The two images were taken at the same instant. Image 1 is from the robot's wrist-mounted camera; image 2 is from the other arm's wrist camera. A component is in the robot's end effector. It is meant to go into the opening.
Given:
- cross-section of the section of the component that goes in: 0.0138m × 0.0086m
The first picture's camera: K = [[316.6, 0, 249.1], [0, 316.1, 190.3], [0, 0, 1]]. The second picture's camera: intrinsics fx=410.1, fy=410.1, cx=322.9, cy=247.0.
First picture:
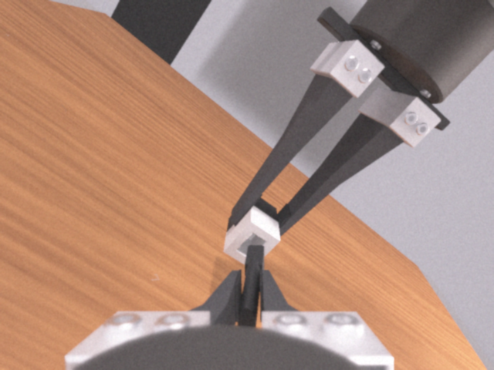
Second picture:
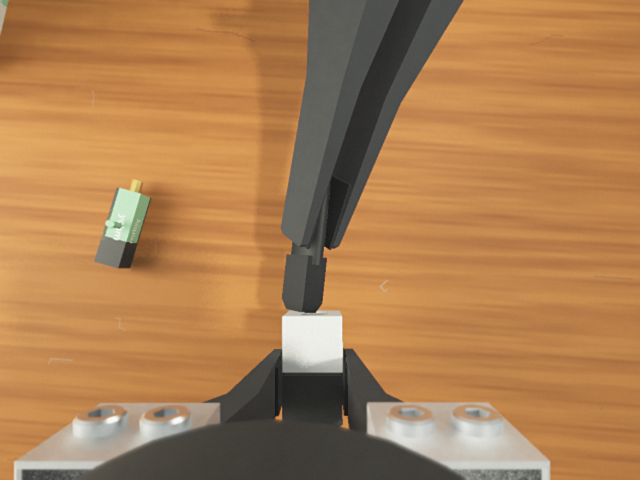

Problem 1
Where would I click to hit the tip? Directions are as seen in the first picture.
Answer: (256, 252)

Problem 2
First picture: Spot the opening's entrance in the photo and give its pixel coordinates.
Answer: (251, 246)

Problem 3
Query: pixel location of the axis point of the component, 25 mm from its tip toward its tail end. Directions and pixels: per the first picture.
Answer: (252, 282)

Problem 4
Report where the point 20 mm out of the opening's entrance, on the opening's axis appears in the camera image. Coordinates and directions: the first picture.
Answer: (250, 271)

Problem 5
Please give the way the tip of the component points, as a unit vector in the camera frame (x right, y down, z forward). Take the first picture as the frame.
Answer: [0.10, -0.38, 0.92]

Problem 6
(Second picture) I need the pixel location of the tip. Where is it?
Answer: (300, 310)

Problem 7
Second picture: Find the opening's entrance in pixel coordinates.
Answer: (313, 313)

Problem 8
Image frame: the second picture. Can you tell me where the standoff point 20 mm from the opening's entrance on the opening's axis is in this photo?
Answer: (313, 258)

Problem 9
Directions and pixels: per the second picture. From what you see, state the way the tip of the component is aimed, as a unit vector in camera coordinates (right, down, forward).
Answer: [-0.10, 0.99, -0.06]

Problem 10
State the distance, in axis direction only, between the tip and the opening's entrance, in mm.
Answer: 0.8 mm

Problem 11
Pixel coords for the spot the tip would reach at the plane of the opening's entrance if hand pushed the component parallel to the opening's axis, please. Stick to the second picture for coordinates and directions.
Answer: (300, 313)

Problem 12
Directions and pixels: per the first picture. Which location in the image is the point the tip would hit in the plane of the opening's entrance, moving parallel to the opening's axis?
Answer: (256, 252)

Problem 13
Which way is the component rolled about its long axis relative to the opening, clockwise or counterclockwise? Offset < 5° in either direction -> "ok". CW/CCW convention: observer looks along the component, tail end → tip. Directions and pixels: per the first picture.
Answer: counterclockwise

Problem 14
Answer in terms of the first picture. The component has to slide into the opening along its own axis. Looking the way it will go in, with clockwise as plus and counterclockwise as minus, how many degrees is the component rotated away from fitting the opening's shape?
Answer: -39°

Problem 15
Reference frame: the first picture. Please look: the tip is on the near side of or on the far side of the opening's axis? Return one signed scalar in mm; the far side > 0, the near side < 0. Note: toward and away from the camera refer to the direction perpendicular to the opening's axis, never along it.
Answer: 3.8

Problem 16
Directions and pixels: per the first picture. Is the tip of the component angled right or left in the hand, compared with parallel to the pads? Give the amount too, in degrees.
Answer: right, 4°

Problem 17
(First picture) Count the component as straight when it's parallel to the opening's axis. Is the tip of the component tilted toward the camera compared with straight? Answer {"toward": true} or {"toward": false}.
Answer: {"toward": false}

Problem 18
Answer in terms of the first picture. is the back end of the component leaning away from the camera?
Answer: no

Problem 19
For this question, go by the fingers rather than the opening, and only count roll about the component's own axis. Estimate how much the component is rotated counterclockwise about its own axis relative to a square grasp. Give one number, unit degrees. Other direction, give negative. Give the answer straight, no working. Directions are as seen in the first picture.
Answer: 0

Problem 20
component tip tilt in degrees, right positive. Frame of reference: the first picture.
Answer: 5

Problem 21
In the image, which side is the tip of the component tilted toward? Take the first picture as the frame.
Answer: Right

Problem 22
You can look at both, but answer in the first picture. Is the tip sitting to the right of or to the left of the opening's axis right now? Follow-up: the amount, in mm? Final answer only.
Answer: right, 3.0 mm
